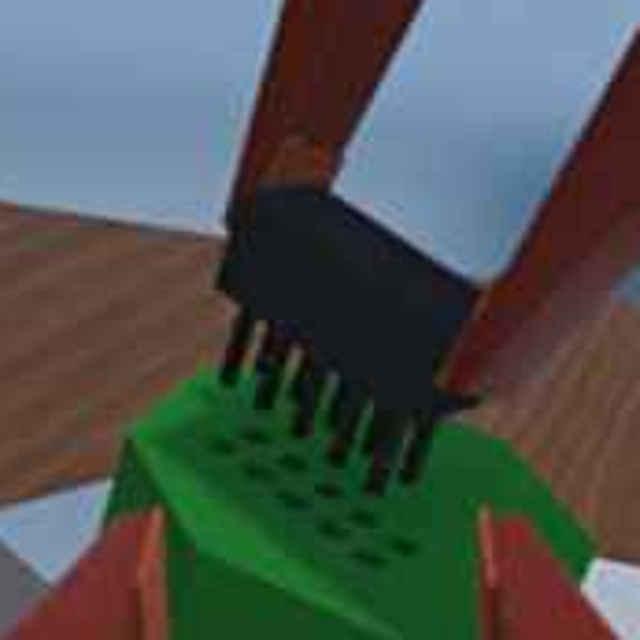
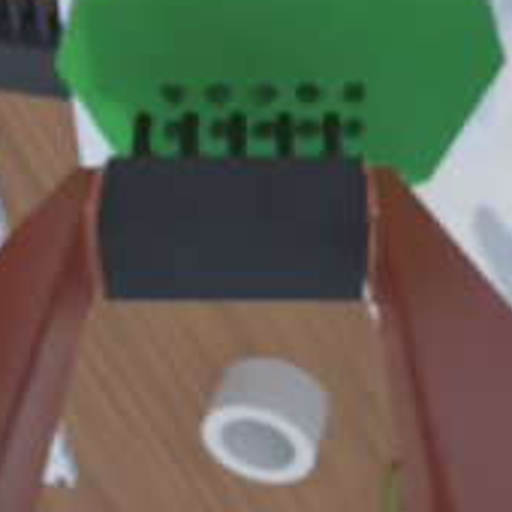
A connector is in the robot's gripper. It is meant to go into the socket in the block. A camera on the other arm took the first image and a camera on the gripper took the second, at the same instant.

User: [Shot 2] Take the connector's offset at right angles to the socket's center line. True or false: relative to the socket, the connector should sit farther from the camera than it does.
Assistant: True
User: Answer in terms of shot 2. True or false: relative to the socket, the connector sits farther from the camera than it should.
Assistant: False
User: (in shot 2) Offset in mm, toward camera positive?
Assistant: 1.5 mm
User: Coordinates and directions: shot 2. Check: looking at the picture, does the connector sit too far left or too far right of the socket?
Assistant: Too far left
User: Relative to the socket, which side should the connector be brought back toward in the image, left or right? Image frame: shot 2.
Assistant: Right
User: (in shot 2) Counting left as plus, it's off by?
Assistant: 4.4 mm
